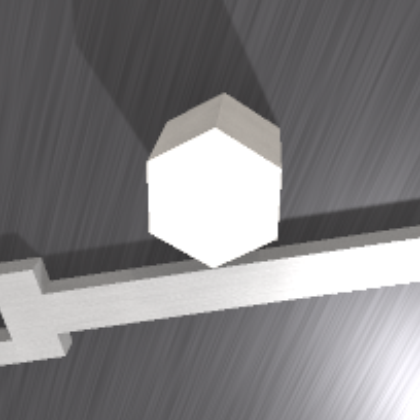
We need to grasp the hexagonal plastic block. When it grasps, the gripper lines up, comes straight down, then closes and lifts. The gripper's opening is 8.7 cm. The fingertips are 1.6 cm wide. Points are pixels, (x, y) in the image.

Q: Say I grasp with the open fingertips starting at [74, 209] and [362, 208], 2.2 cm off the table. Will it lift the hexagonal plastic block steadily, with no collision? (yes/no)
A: yes
